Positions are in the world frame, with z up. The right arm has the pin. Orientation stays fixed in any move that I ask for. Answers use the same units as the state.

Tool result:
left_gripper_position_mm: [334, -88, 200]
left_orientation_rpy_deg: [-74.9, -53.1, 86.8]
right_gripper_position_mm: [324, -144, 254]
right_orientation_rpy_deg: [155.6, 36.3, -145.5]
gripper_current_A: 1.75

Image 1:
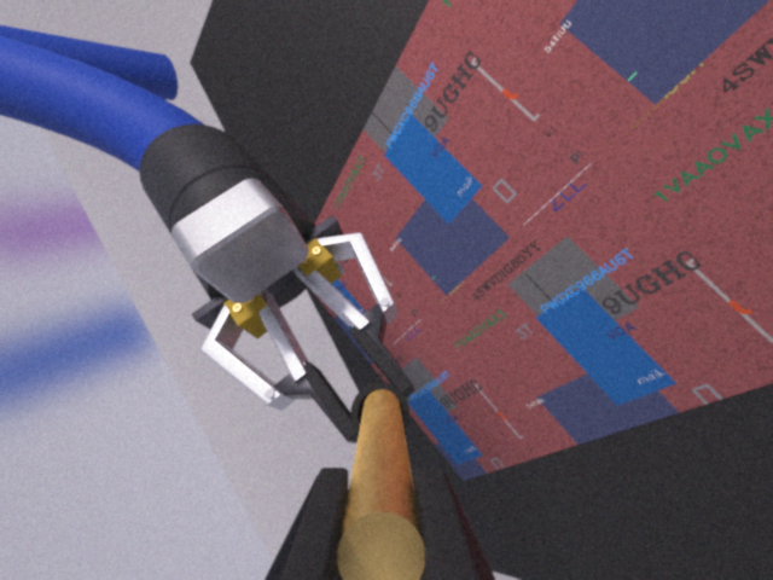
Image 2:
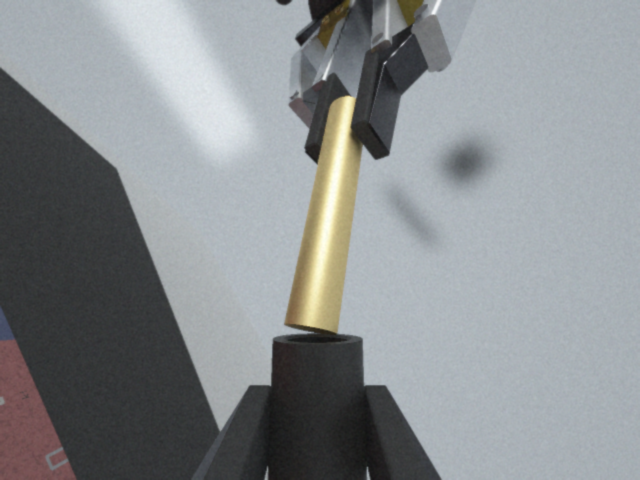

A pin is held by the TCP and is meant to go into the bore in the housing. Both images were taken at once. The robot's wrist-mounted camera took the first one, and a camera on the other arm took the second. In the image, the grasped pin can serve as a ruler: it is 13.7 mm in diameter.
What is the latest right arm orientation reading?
[155.6, 36.3, -145.5]
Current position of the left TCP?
[334, -88, 200]
